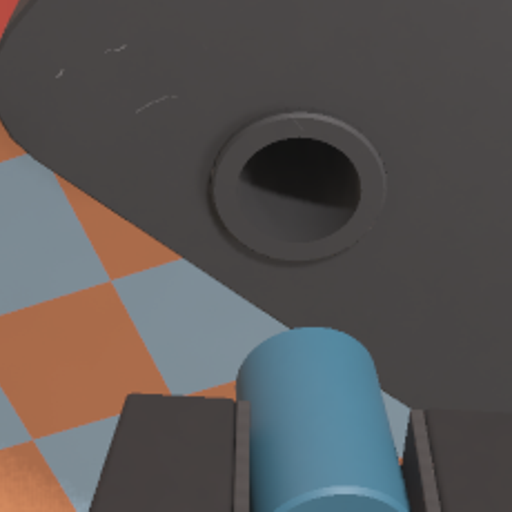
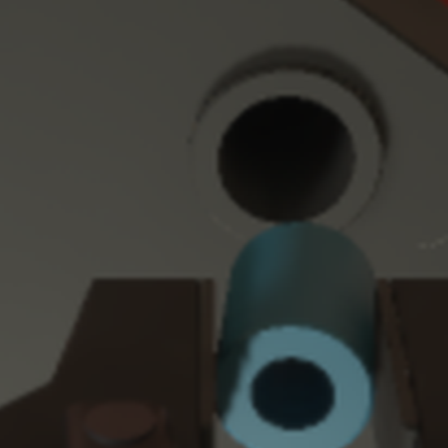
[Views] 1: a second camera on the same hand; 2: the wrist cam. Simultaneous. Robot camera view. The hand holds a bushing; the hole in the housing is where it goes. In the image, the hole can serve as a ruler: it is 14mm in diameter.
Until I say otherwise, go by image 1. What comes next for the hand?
Tilt the bushing's tail end 5° left, pivoting on its leading end. Move the bushing 0.7 mm closer to the camera. Then guide it straight in.
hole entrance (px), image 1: [298, 191]
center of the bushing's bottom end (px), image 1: [305, 383]
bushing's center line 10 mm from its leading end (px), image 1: [321, 473]
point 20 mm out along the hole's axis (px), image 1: [305, 310]
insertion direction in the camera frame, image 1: [0.00, -0.40, 0.92]
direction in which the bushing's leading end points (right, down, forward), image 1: [-0.09, -0.41, 0.91]
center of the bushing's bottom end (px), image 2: [302, 288]
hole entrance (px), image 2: [286, 161]
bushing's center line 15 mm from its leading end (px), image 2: [293, 379]
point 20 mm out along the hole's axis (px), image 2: [295, 250]
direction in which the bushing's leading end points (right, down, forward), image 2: [0.09, -0.51, 0.86]
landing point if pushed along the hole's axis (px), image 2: [288, 154]
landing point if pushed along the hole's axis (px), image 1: [296, 196]
